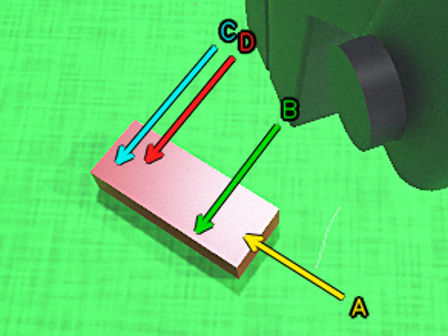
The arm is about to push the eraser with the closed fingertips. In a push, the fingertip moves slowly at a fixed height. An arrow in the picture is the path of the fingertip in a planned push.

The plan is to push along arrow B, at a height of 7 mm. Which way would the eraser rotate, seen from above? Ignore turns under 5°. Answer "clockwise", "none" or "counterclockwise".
clockwise
